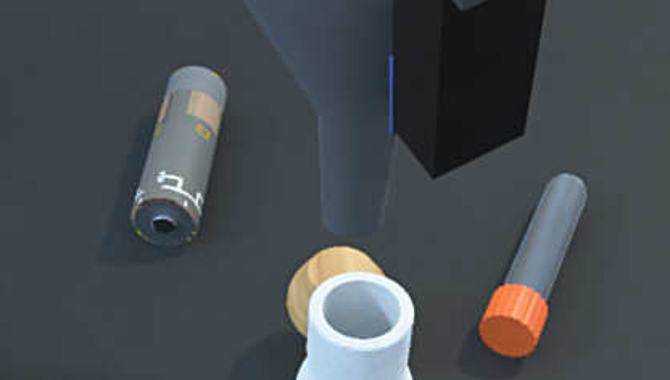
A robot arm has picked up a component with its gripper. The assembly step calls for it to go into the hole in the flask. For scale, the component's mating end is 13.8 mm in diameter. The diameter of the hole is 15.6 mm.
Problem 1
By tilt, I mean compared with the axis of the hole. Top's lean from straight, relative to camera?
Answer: 4° away from the camera.

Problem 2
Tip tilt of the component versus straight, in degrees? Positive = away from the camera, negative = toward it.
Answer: -4°

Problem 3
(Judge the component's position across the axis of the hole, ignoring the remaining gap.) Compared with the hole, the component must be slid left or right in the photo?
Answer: Right

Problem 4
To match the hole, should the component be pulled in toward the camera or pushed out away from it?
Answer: Pushed out
